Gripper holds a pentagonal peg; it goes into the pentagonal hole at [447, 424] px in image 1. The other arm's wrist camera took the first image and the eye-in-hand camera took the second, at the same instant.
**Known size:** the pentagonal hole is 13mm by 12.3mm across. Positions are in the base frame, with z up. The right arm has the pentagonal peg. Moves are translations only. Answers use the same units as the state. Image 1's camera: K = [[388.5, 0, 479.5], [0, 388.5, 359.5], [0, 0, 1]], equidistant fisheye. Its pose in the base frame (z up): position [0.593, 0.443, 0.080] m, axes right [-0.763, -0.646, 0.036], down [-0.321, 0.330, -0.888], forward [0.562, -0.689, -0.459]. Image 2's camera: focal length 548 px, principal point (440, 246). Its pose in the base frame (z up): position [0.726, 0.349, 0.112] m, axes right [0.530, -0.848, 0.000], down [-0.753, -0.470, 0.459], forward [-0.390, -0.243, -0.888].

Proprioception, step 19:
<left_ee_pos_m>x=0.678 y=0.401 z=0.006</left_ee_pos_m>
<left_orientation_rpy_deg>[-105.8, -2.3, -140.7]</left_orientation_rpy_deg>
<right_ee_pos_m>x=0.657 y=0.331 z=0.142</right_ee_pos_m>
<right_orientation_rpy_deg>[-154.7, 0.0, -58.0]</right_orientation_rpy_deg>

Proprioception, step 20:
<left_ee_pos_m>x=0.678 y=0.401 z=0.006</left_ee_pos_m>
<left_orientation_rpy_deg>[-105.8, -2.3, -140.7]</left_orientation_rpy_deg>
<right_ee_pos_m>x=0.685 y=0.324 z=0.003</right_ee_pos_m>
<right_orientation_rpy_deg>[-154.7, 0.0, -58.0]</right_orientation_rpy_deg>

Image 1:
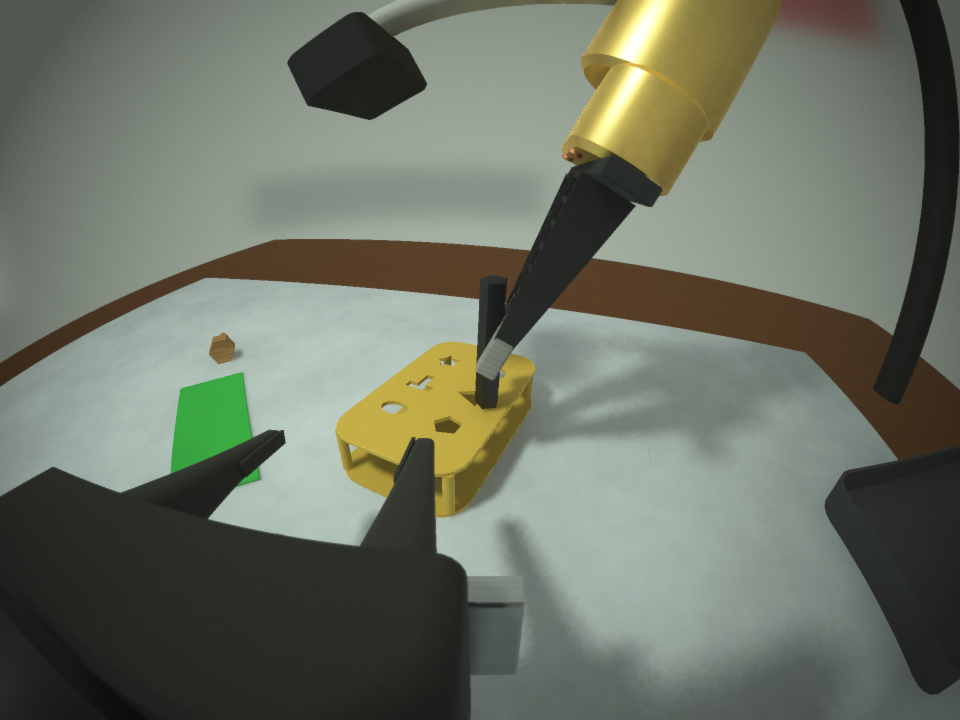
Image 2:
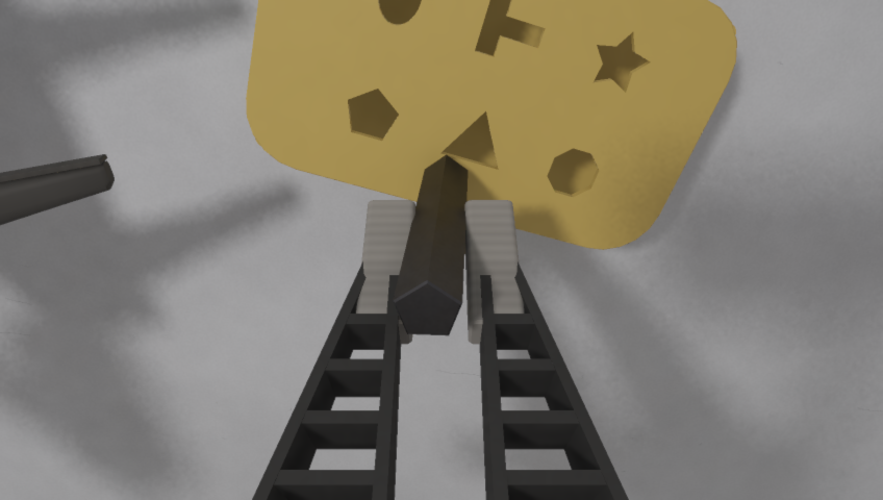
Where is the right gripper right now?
x=0.685 y=0.324 z=0.003
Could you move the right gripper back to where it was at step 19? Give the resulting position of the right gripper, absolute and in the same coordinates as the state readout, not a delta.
x=0.657 y=0.331 z=0.142
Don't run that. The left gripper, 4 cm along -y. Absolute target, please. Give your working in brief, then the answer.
Now at x=0.678 y=0.401 z=0.006
Move by x=0.000 y=-0.040 z=0.000
x: 0.678 + 0.000 = 0.678
y: 0.401 - 0.040 = 0.361
z: 0.006 + 0.000 = 0.006
=> x=0.678 y=0.361 z=0.006
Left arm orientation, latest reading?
[-105.8, -2.3, -140.7]
